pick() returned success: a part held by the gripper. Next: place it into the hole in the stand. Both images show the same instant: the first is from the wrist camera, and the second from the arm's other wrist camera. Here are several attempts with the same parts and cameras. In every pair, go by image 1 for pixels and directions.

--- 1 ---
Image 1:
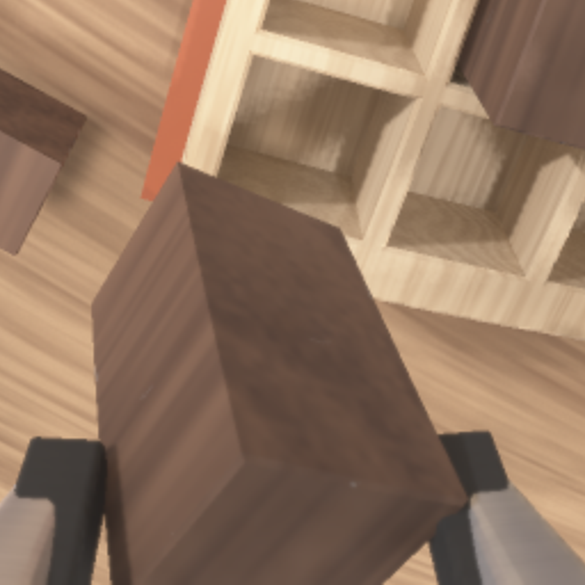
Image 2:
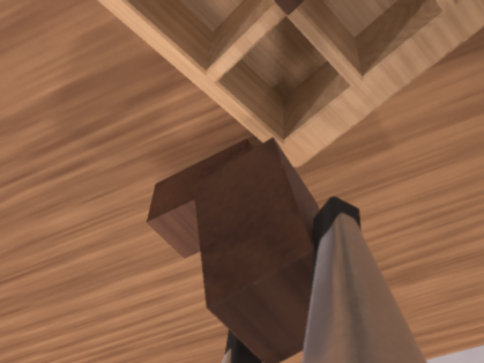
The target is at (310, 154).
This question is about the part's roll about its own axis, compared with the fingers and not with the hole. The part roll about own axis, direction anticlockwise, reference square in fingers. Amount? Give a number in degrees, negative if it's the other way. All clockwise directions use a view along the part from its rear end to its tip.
-31
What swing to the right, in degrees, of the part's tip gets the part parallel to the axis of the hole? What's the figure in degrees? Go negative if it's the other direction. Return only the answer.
11
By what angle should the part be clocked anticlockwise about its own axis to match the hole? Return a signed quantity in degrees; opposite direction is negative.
15
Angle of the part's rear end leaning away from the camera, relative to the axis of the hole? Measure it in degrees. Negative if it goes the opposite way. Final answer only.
5
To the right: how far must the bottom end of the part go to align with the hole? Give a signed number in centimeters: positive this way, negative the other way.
1.50
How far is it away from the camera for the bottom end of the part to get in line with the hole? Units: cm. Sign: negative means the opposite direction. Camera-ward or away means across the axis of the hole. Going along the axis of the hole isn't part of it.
0.07
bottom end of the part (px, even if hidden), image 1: (214, 265)
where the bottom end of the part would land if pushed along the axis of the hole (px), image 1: (227, 149)

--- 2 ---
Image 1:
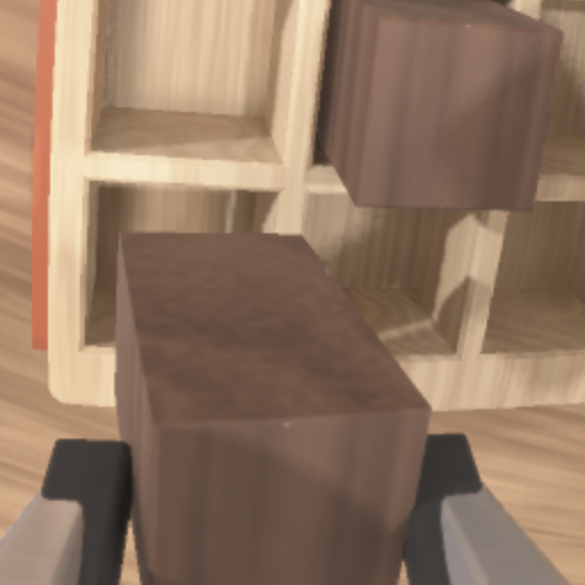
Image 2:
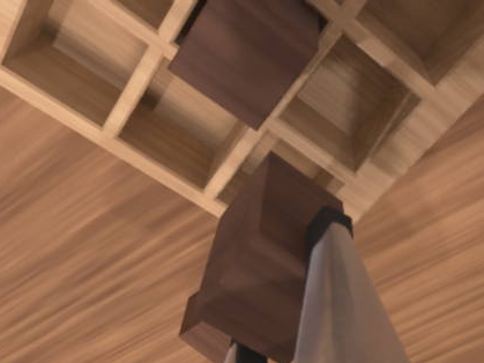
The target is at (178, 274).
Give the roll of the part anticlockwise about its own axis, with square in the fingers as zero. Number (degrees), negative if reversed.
-5
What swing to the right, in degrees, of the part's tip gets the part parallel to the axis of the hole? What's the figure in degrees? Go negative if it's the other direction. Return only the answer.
6
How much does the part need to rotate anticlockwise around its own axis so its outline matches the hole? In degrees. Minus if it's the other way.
0
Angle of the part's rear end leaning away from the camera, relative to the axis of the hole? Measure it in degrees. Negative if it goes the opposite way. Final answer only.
-3
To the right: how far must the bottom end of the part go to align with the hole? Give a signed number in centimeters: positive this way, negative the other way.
-0.36
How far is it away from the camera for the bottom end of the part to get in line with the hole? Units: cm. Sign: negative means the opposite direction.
0.08
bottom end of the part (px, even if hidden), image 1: (205, 314)
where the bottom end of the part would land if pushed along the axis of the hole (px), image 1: (201, 269)

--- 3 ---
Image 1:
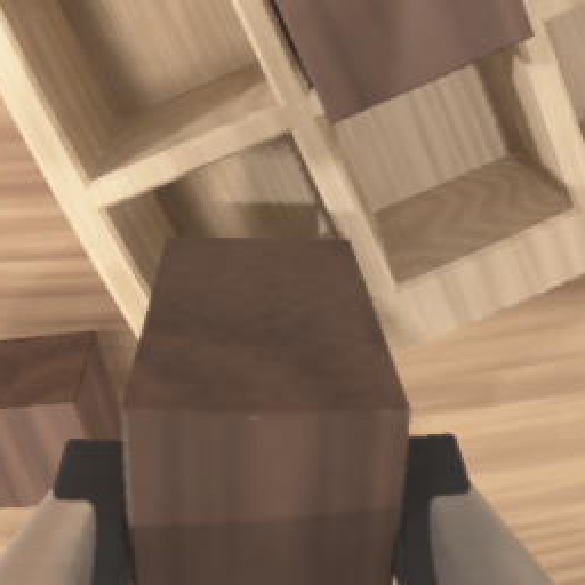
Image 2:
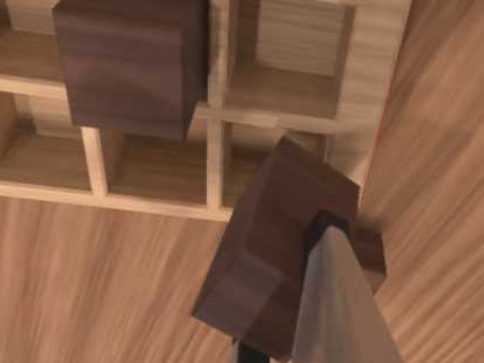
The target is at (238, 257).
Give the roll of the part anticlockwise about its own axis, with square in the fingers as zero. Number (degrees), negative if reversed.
-2
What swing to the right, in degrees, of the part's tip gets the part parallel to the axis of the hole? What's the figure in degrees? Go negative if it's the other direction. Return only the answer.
0
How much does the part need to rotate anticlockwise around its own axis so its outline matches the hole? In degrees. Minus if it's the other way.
25
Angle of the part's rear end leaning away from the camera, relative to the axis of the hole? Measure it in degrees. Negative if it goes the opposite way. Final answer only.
-8
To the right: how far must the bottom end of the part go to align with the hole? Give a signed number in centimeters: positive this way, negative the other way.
-0.27
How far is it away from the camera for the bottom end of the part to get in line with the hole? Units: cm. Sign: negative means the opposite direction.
-0.70
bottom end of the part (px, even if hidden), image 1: (256, 320)
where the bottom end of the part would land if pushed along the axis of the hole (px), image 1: (256, 298)

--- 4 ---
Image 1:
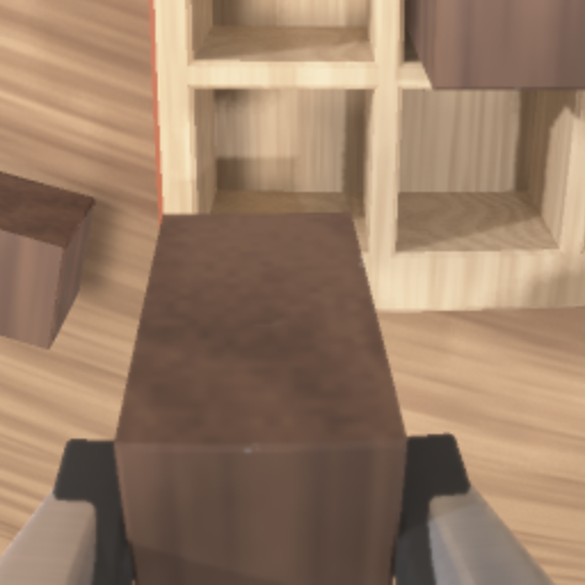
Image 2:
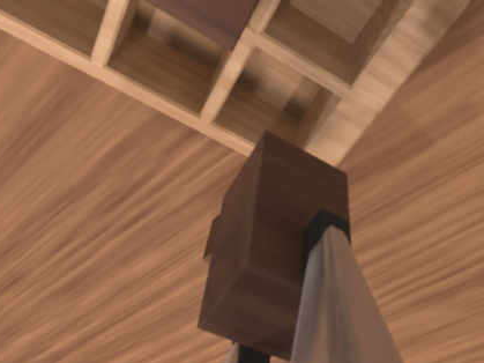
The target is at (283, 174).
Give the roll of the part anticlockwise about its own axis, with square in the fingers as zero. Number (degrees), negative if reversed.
0
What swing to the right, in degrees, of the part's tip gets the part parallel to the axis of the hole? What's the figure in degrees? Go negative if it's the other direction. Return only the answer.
4
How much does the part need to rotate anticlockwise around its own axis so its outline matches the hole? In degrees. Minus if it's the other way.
0
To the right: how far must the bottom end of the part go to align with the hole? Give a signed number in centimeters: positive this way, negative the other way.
0.16
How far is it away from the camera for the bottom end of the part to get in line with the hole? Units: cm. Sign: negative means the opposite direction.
-0.74
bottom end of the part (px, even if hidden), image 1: (258, 292)
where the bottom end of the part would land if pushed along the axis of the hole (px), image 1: (269, 212)

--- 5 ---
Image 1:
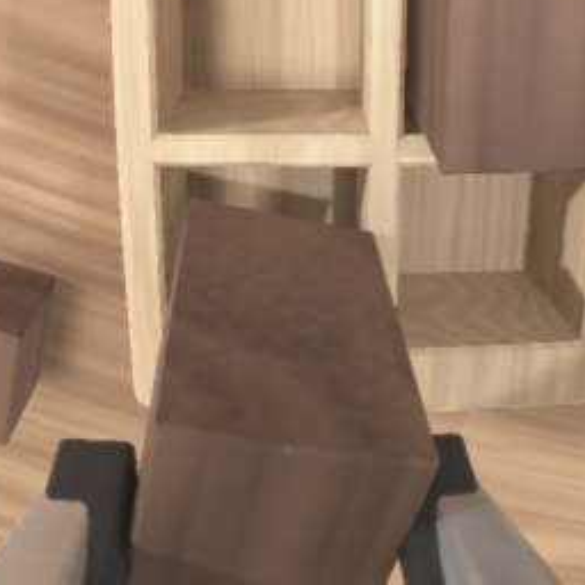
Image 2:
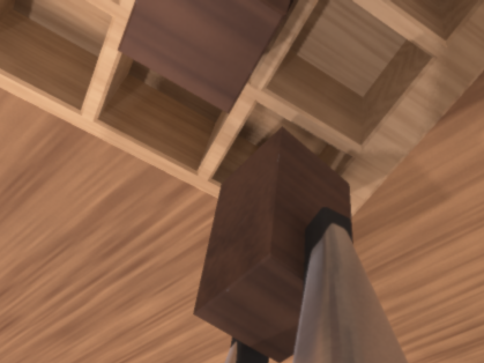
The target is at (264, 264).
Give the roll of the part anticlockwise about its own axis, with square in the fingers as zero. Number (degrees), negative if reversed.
-13
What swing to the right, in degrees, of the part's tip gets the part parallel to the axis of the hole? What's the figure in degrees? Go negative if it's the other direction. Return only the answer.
3
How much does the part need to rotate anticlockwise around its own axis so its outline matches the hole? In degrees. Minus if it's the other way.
13
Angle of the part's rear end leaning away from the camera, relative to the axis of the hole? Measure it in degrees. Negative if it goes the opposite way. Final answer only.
3
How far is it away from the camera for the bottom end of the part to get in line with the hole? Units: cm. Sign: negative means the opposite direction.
-0.27
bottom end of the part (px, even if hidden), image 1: (262, 292)
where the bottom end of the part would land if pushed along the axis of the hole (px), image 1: (263, 280)
